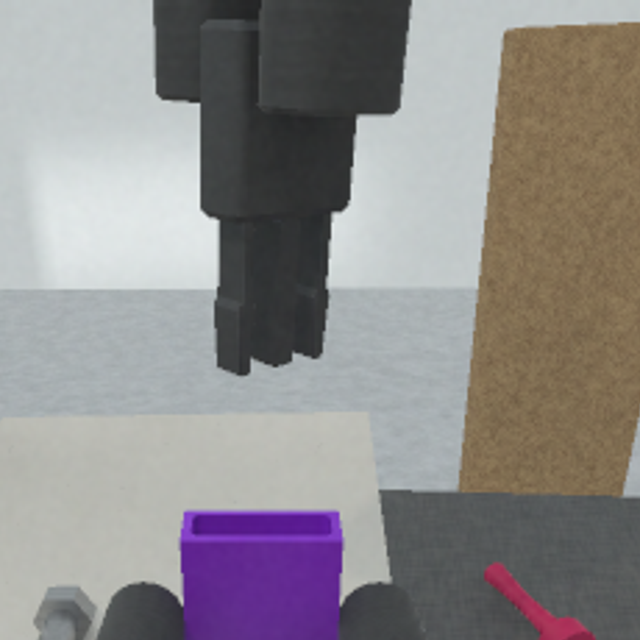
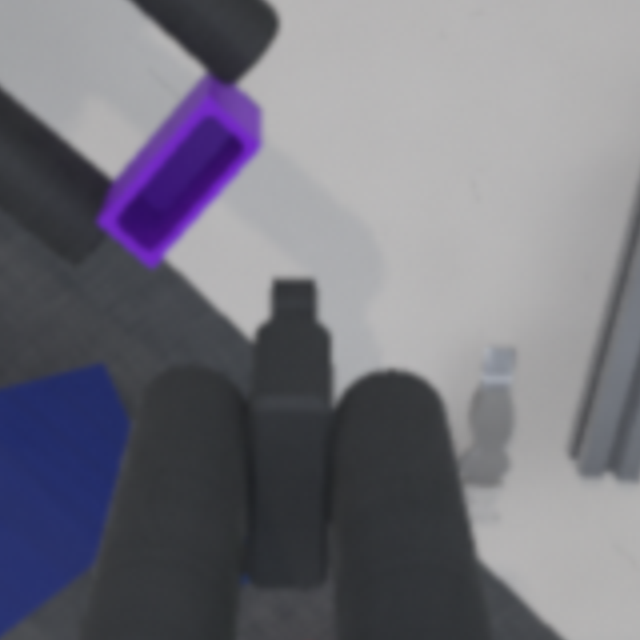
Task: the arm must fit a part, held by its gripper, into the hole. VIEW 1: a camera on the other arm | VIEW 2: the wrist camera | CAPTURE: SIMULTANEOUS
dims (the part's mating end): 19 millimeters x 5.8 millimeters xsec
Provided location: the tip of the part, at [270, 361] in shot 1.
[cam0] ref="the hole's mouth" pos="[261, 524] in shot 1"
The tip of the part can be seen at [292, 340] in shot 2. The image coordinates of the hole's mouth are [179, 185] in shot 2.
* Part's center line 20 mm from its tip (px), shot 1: [276, 218]
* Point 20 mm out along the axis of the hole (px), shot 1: [261, 387]
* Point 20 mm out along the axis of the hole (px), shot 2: [169, 227]
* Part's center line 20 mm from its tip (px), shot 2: [291, 407]
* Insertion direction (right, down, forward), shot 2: [0.00, -0.49, 0.87]
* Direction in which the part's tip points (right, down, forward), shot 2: [0.03, -0.51, 0.86]
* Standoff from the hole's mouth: 17 mm
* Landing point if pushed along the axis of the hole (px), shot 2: [290, 297]
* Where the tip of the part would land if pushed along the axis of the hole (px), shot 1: [269, 465]
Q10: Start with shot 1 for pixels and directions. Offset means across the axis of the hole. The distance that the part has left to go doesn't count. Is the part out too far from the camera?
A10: Yes
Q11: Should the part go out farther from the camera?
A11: No
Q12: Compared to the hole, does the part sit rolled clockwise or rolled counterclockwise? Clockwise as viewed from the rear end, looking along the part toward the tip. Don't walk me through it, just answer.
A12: Counterclockwise
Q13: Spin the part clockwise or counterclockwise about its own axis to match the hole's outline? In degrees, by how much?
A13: 42° clockwise
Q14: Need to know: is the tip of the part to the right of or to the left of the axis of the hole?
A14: Right
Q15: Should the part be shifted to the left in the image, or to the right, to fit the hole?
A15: It should be shifted to the left.
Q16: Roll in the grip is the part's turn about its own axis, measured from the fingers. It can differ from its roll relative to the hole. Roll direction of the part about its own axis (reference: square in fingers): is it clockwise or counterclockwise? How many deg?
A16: 0°
